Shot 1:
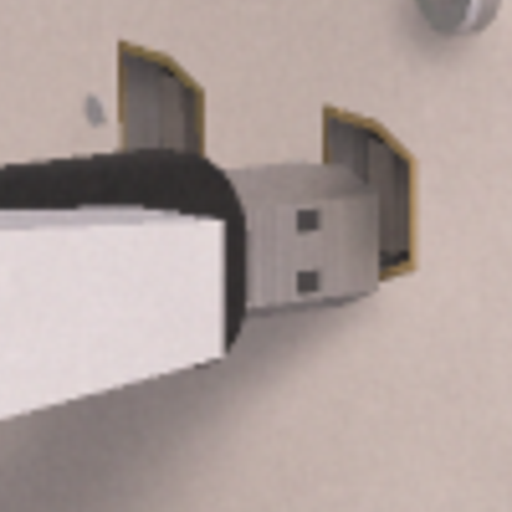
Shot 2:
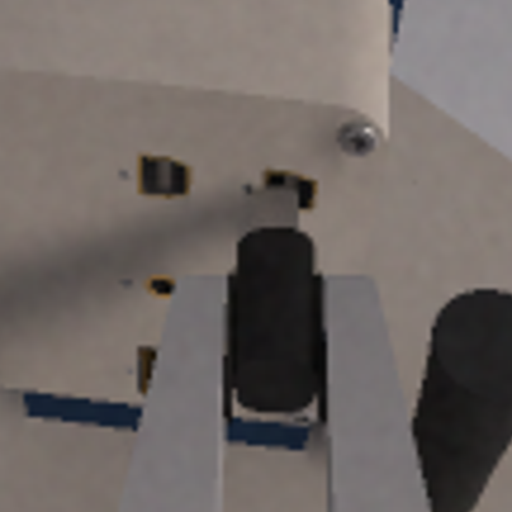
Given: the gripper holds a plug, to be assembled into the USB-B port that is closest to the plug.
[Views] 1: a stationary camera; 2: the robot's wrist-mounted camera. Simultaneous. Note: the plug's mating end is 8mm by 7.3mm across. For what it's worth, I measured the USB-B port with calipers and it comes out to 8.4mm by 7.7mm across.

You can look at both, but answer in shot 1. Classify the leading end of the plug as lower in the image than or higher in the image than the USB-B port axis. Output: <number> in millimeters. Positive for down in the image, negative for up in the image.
1.7
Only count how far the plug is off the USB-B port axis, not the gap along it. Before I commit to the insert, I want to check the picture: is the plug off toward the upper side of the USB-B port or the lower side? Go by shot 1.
It's off toward the lower side in the picture.
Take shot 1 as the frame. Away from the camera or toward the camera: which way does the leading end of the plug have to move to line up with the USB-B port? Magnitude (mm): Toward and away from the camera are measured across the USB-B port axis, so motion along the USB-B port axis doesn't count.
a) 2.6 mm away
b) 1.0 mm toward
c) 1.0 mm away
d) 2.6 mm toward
d
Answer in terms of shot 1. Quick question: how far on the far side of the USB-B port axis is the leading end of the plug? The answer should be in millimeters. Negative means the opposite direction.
2.6
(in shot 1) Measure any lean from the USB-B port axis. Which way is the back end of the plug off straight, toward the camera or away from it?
Toward the camera, by 6°.
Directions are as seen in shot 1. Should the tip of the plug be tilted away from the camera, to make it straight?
No
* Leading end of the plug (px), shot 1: (340, 235)
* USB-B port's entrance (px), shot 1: (369, 198)
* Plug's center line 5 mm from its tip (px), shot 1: (275, 243)
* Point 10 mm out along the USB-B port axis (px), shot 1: (229, 230)
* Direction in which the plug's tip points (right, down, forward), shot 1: [0.80, -0.18, 0.58]
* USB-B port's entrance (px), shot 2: (289, 192)
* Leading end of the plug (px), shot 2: (275, 204)
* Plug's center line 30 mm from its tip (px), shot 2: (275, 340)
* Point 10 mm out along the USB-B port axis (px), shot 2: (284, 237)
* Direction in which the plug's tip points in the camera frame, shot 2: [0.00, -0.73, 0.68]
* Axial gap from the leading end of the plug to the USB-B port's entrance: 0.7 mm
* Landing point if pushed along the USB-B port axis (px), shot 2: (276, 201)
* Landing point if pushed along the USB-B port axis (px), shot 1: (350, 233)
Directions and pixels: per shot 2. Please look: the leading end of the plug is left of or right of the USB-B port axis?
Left
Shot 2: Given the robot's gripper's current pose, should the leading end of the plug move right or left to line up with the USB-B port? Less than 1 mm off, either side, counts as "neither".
Right
